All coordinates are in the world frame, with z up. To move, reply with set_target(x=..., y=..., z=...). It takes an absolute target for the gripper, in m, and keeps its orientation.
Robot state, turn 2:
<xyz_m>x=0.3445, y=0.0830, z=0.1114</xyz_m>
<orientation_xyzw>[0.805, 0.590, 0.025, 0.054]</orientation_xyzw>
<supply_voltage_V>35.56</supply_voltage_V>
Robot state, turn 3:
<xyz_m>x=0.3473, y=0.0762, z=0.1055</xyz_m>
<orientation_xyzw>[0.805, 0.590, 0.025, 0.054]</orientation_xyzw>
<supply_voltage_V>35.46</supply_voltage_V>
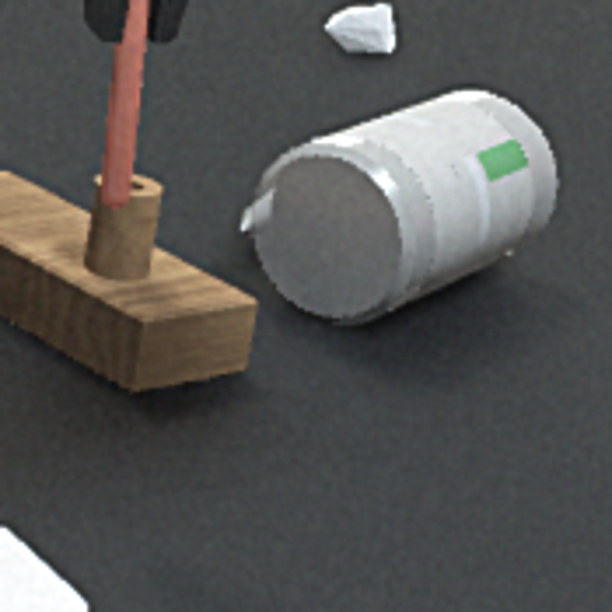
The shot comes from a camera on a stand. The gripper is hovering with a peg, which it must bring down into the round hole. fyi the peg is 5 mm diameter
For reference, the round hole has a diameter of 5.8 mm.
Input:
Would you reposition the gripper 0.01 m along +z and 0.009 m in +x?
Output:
set_target(x=0.3563, y=0.0762, z=0.1155)
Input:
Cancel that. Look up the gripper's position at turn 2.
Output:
x=0.3445, y=0.0830, z=0.1114
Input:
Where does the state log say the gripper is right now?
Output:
x=0.3473, y=0.0762, z=0.1055
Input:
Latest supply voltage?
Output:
35.46 V
